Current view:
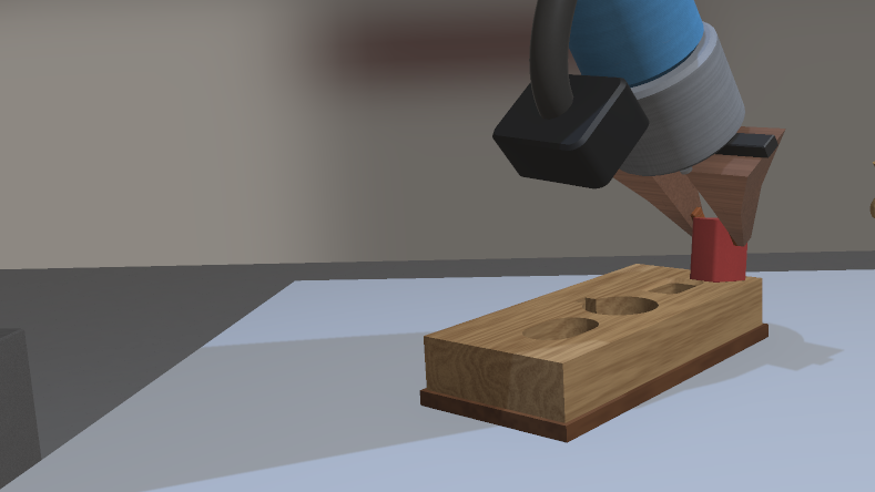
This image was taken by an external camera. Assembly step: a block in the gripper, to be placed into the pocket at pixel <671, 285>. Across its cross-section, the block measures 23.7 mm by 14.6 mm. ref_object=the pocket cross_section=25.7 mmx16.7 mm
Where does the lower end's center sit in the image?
[717, 279]
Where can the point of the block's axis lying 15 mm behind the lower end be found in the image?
[719, 245]
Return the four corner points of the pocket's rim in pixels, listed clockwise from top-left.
[640, 289], [670, 278], [701, 281], [672, 293]
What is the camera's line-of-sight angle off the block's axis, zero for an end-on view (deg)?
85
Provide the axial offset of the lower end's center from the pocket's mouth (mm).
5.2
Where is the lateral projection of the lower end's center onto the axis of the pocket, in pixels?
[671, 274]
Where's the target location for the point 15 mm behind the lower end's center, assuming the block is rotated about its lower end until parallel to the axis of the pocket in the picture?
[717, 246]
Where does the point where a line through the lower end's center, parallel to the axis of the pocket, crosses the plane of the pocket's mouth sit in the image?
[717, 291]
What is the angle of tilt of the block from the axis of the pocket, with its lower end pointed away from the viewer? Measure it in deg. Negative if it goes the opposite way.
-7
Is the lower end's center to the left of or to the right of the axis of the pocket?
Right
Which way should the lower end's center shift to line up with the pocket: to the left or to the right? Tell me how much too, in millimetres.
20.4 mm left
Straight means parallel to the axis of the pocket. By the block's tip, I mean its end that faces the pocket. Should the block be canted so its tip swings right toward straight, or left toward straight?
Right
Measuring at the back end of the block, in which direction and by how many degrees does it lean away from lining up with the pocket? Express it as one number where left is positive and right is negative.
-4°
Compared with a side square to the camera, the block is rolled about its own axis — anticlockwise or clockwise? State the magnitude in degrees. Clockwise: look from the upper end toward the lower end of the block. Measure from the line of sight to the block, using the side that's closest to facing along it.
36° clockwise
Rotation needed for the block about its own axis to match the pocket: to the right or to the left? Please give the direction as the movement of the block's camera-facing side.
Right
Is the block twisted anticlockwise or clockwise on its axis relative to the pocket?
Clockwise
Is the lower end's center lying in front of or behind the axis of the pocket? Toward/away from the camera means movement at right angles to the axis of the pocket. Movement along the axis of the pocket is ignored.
In front
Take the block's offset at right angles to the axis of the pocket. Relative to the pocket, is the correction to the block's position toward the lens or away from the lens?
Away from the lens
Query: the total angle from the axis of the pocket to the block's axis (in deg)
8
